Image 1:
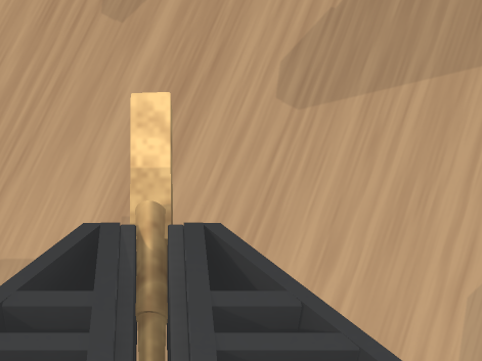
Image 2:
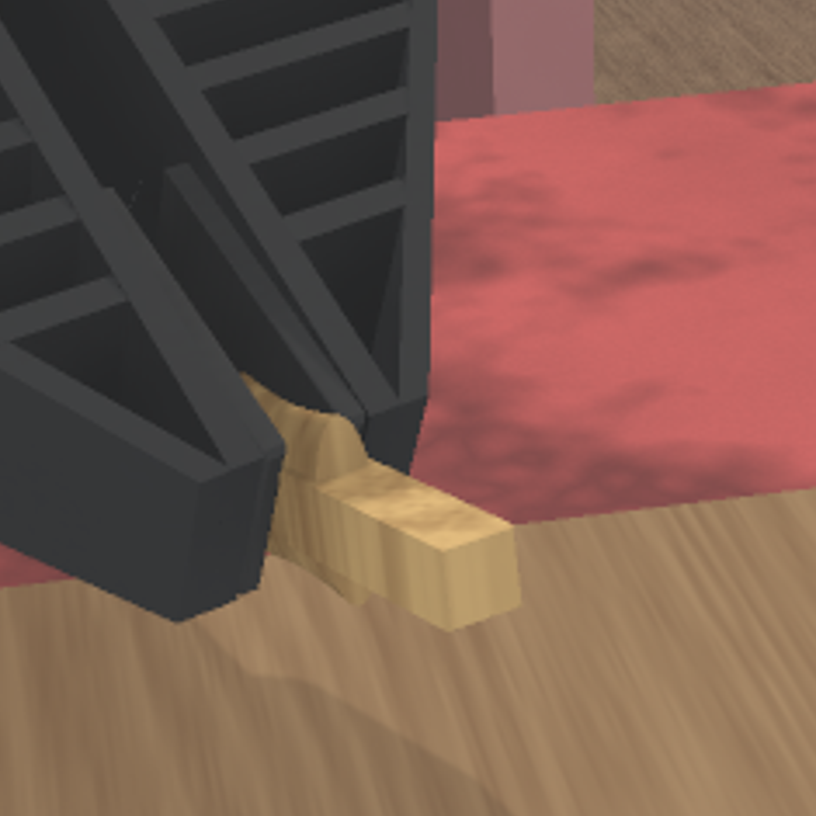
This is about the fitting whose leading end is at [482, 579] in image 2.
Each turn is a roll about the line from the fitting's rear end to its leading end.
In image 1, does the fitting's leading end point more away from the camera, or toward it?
away
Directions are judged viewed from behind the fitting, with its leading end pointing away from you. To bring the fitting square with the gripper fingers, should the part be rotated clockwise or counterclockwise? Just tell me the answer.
clockwise
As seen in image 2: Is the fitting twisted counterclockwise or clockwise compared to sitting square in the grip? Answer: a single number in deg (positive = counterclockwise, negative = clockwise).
-4
